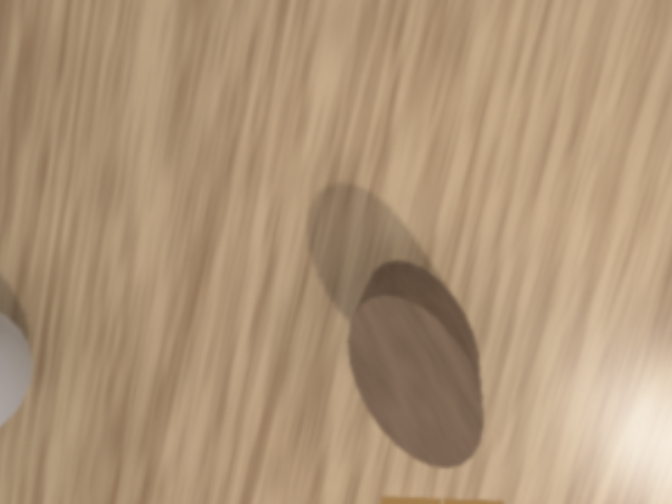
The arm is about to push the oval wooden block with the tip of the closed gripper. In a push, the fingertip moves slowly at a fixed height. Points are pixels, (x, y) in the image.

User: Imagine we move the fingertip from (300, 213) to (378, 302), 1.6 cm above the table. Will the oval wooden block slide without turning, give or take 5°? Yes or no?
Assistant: Yes
